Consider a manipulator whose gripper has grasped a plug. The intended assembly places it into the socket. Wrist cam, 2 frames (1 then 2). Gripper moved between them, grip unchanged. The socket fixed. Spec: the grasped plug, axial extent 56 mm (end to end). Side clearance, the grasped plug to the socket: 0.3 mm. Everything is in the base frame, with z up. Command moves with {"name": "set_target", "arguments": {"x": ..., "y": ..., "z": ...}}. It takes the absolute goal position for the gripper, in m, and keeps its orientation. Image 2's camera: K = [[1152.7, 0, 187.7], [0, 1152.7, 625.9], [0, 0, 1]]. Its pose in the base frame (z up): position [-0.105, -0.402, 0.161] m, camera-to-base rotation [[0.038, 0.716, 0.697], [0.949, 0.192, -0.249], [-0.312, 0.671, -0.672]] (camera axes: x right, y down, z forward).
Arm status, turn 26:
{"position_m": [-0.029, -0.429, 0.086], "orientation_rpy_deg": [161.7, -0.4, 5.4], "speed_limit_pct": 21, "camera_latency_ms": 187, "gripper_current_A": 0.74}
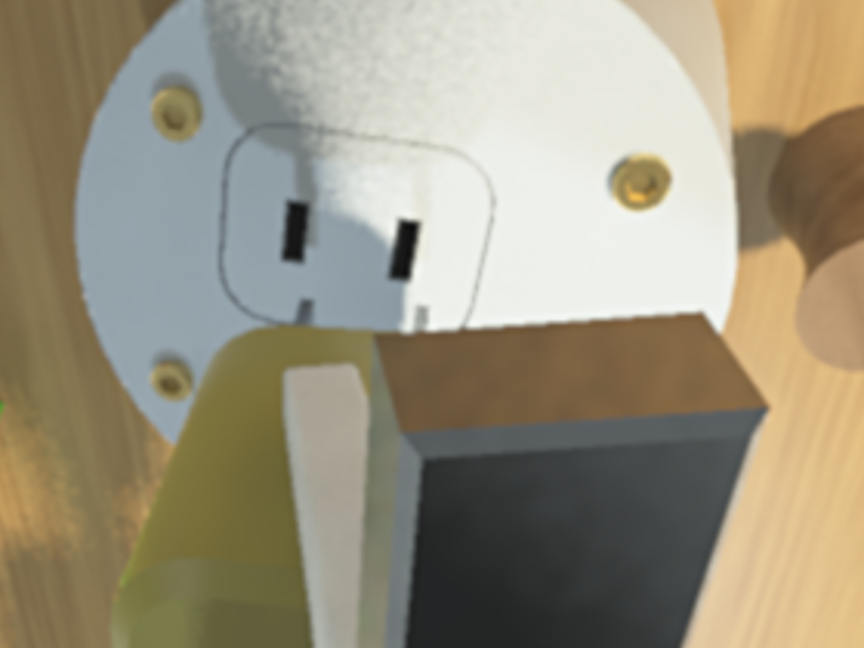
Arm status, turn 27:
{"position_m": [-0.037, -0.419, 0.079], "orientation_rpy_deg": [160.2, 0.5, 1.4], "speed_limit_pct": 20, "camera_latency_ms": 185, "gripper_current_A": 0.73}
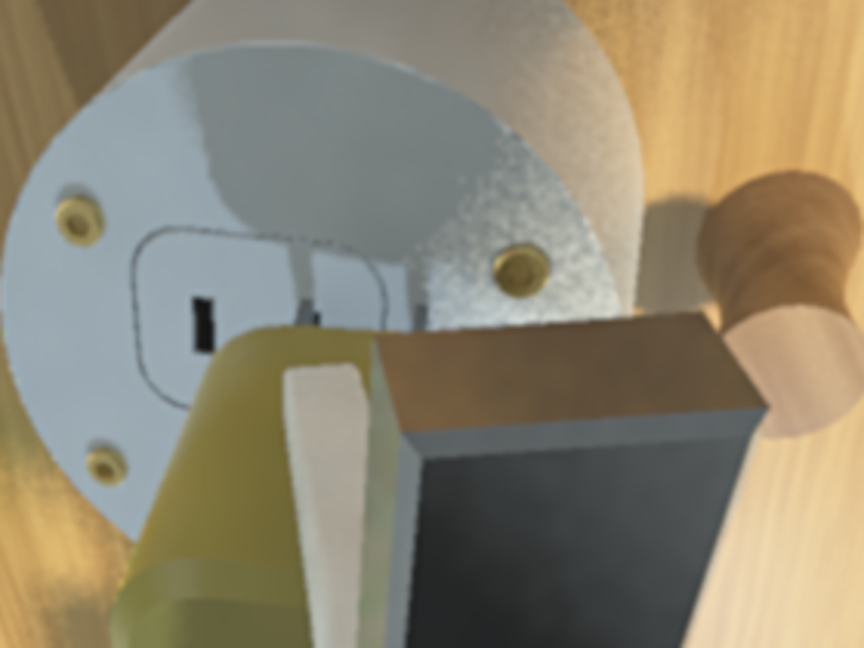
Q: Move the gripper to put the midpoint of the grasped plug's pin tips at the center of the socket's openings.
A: {"name": "set_target", "arguments": {"x": -0.034, "y": -0.432, "z": 0.078}}
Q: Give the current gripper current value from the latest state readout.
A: 0.73 A
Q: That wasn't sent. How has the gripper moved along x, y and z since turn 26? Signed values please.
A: [-0.008, 0.010, -0.007]
